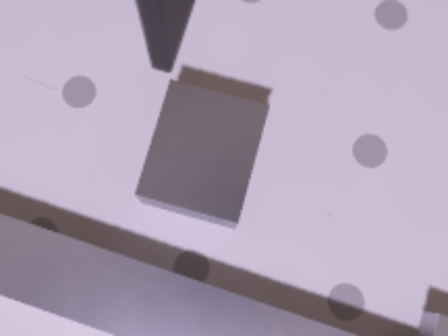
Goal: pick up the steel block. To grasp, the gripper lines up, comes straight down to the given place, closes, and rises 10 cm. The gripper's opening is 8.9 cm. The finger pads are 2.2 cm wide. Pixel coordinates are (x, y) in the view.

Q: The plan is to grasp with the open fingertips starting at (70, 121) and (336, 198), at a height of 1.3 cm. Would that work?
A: Yes
